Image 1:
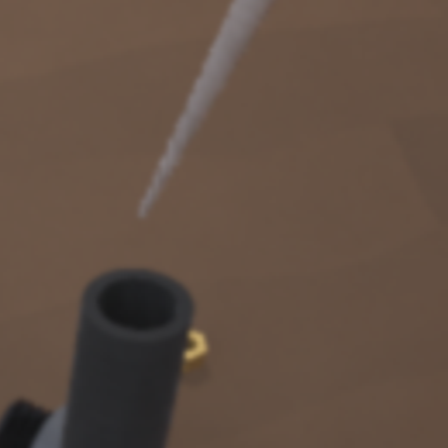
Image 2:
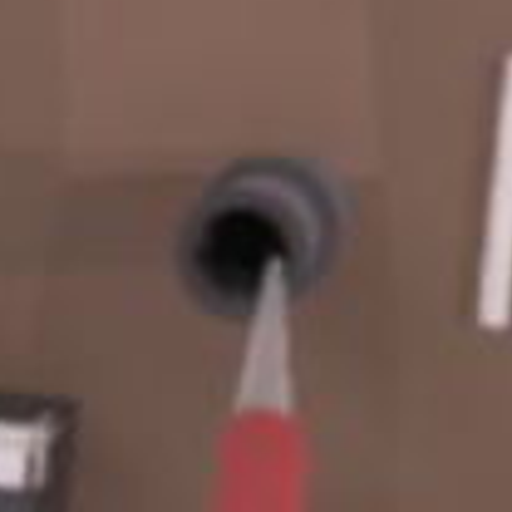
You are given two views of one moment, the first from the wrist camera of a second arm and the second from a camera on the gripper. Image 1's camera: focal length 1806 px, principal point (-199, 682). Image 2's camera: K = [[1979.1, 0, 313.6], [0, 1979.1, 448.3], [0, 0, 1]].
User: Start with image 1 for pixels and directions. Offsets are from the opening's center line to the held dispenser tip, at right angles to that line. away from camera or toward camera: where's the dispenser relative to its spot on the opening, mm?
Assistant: away from camera, 4 mm
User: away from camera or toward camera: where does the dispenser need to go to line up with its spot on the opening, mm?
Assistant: toward camera, 4 mm
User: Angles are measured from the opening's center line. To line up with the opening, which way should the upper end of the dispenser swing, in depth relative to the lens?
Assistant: Toward the lens
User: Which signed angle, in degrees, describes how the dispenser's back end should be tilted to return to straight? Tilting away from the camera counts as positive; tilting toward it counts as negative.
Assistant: -8°
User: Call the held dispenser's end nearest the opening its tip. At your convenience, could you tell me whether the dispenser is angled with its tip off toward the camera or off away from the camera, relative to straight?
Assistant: Toward
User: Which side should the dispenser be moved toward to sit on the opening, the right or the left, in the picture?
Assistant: right
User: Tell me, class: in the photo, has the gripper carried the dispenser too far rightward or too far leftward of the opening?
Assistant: It has carried it too far leftward.
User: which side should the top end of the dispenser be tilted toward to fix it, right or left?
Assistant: left
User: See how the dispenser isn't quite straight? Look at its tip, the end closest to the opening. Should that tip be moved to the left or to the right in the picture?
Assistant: Right
